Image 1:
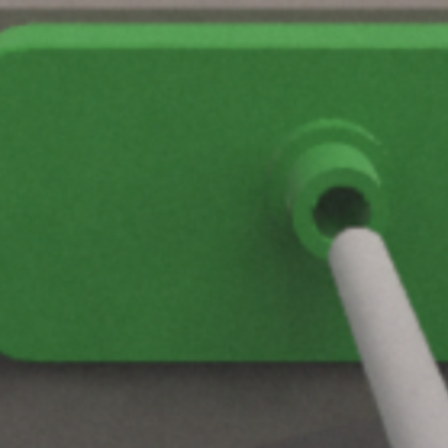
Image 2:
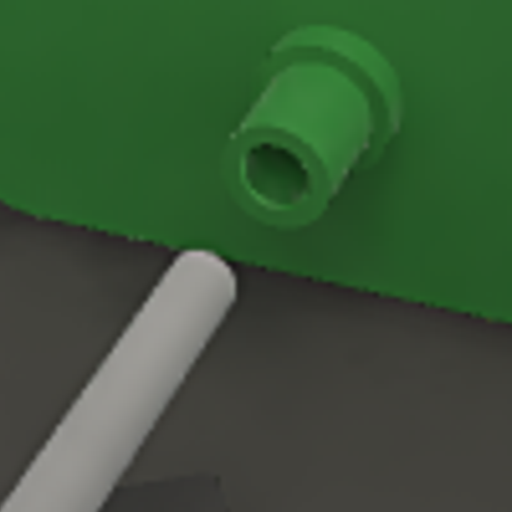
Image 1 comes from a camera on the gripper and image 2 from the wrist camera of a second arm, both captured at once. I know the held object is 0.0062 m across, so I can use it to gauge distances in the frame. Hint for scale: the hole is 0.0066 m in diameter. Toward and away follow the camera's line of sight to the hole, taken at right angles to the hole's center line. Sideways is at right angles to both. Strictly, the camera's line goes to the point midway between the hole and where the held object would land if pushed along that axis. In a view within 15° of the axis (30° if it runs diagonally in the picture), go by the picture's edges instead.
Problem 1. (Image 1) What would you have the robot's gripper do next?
It's lined up and straight, so guide it straight in.
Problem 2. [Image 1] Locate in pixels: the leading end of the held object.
(357, 255)
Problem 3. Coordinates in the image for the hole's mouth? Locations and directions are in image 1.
(341, 214)
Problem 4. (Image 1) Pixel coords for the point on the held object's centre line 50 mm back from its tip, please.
(415, 407)
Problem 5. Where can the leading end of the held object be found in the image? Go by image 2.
(204, 281)
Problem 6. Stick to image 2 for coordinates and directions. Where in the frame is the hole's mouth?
(275, 177)
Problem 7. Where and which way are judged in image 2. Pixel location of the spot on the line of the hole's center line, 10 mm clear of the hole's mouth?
(238, 232)
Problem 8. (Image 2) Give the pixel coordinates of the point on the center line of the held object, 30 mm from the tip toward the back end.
(58, 497)
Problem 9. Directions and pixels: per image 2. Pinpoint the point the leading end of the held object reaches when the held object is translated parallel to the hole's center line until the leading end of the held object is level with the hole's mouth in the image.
(275, 175)
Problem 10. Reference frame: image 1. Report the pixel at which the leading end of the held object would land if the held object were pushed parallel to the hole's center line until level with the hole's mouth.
(341, 213)
